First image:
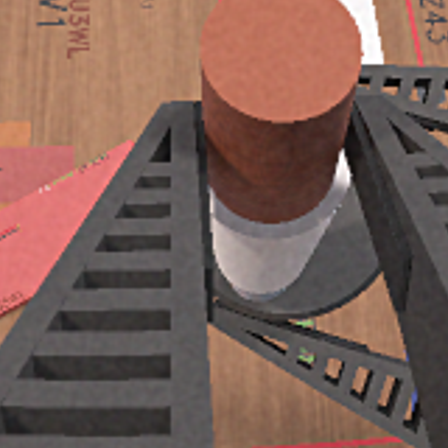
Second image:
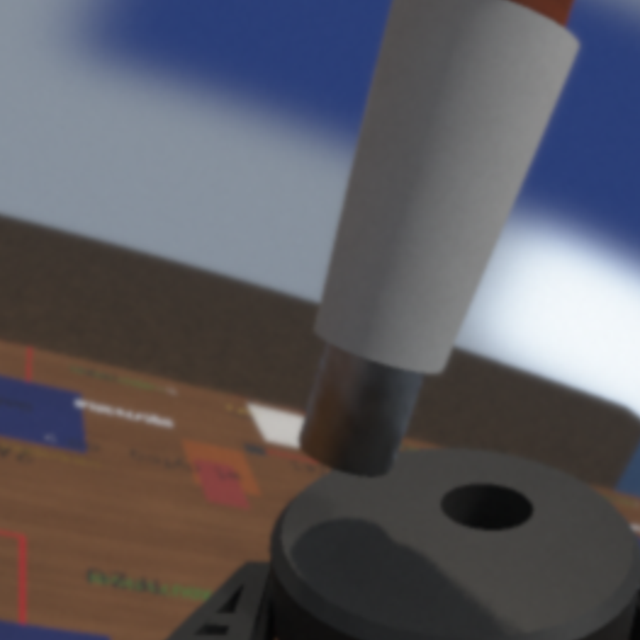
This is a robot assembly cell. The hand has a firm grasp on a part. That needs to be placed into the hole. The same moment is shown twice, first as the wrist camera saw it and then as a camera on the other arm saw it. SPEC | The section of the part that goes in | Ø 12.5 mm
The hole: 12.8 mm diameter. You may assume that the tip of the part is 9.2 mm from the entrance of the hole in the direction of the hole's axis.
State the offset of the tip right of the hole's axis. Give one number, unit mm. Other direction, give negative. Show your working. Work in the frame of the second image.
Tip at (344, 456), hole at (487, 505)
Gap along the axis ≈ 9.2 mm
Pushed straight in, it lands at (345, 518)
Its miss has a component of 141.5 px left
Scale that way ≈ 7.49 px/mm
Offset = 141.5 / 7.49 = 18.9 mm
Answer: -18.9
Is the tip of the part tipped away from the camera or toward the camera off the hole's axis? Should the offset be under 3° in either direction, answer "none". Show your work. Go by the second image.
If it were straight, the part would be seen about 63° from end-on
It's seen about 71° from end-on
Its tail end leans 71 - 63 = 8° away from the camera, so its tip points toward the camera
Answer: Toward
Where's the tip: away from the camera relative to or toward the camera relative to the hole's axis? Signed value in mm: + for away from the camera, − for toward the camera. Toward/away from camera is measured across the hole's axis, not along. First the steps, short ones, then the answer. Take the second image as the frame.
Tip at (344, 456), hole at (487, 505)
Gap along the axis ≈ 9.2 mm
Pushed straight in, it lands at (345, 518)
Its miss has a component of 17.0 px toward the camera
Scale that way ≈ 3.81 px/mm
Offset = 17.0 / 3.81 = 4.5 mm
Answer: -4.5
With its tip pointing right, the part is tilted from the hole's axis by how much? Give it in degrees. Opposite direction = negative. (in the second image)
-17
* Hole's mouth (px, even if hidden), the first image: (270, 173)
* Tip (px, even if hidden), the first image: (259, 270)
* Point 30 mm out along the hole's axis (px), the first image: (283, 166)
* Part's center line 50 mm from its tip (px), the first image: (268, 179)
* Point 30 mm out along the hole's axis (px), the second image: (502, 291)
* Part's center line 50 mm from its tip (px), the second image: (469, 70)
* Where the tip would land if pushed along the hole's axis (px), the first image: (256, 267)
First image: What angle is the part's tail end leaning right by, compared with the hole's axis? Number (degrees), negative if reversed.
-2
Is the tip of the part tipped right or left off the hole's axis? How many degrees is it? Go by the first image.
Right, 2°
